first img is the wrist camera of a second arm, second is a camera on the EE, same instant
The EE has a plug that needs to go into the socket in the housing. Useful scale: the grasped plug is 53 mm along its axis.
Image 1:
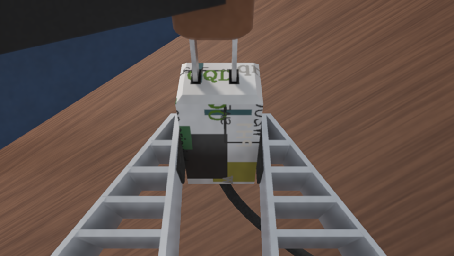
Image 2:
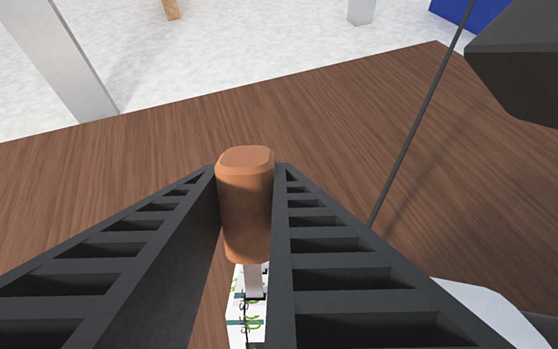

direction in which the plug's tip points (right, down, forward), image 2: [0.03, 0.91, 0.40]
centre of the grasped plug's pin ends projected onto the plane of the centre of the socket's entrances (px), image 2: [256, 283]
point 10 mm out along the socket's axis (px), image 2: [254, 263]
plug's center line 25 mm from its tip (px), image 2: [251, 229]
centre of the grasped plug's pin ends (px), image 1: [215, 76]
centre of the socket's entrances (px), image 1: [215, 76]
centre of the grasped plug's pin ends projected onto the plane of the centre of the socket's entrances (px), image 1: [215, 76]
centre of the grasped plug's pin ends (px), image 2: [256, 283]
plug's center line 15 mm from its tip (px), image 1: [213, 36]
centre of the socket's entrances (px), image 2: [256, 283]
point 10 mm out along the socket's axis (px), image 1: [214, 50]
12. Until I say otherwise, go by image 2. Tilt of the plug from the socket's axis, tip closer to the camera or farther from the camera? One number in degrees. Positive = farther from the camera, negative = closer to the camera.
0
